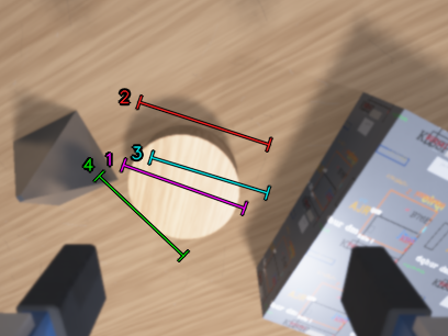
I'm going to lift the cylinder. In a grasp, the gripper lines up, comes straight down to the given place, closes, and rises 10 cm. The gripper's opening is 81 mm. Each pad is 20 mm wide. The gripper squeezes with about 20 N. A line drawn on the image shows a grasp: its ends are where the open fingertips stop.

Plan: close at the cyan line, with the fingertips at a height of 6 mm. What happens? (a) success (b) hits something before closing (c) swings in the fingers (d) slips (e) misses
b
